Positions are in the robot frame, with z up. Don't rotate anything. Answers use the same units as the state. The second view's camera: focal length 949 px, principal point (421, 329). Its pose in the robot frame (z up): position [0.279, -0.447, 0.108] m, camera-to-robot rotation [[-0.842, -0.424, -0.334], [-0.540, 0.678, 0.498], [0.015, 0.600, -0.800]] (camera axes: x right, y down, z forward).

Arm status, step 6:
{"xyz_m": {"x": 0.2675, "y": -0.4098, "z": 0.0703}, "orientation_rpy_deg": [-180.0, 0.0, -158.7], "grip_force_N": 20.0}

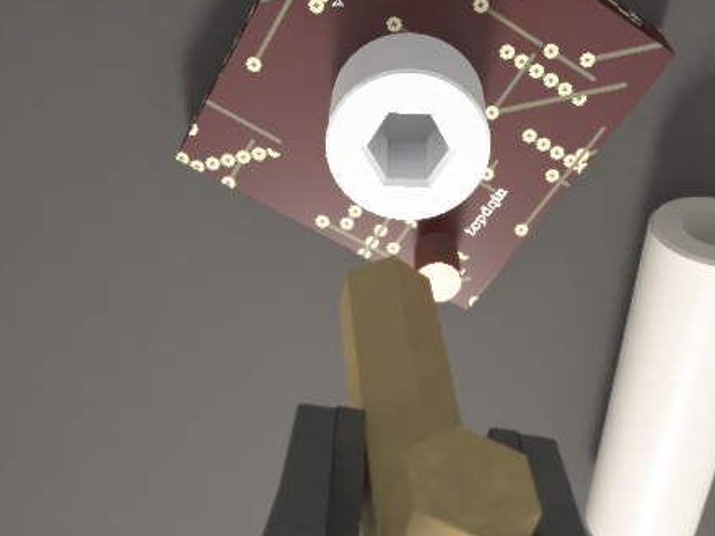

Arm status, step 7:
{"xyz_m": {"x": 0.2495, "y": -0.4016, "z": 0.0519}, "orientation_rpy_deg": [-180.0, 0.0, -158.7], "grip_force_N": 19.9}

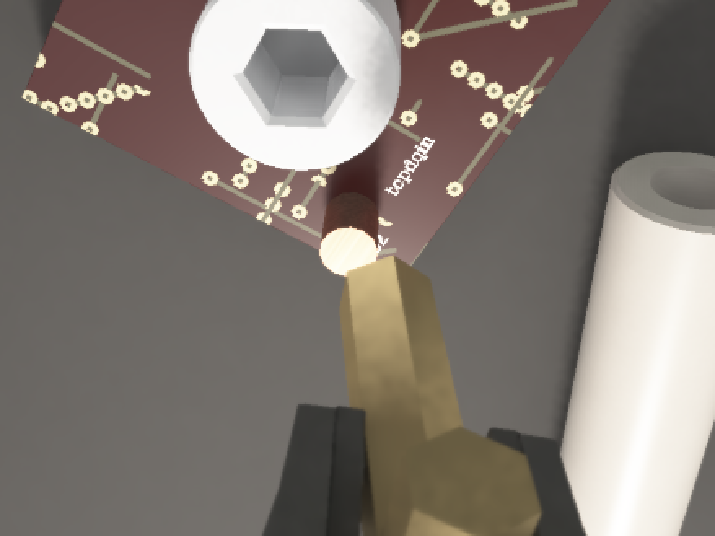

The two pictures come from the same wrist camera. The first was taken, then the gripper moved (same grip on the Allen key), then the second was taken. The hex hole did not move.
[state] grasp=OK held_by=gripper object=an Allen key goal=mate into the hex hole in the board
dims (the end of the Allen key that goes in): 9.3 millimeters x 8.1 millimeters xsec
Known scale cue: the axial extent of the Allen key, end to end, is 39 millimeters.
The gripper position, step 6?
{"x": 0.2675, "y": -0.4098, "z": 0.0703}
